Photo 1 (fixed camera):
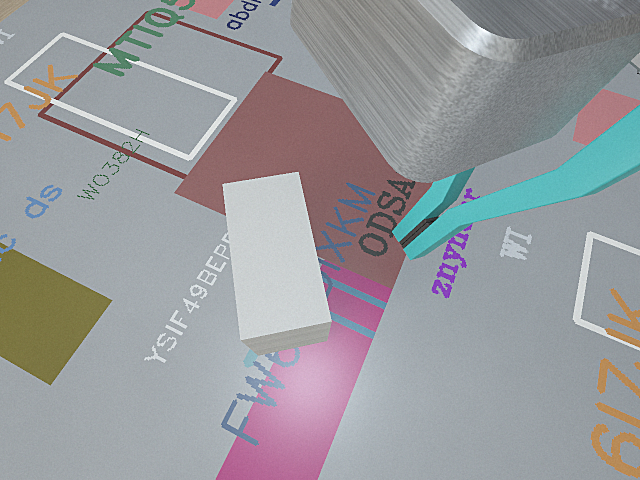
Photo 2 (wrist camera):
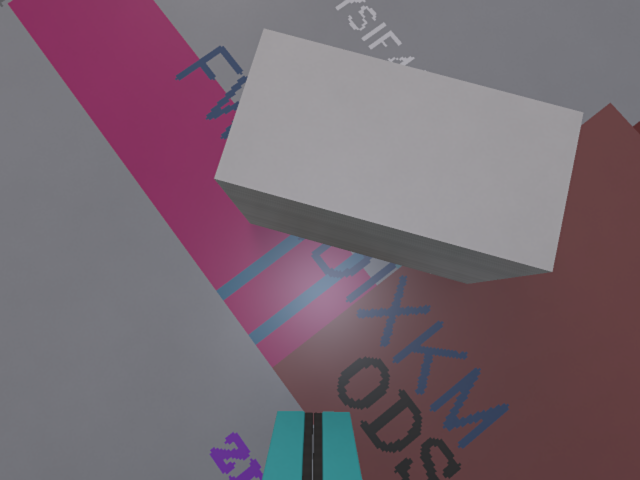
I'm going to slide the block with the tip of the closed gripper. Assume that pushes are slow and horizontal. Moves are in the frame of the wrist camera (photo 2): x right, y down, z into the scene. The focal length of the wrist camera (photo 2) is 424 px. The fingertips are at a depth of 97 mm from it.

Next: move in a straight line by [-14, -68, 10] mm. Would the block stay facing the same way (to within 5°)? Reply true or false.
false

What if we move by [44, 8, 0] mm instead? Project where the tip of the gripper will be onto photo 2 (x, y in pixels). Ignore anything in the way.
[504, 465]

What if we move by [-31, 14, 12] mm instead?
[191, 465]

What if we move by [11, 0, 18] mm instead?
[354, 401]
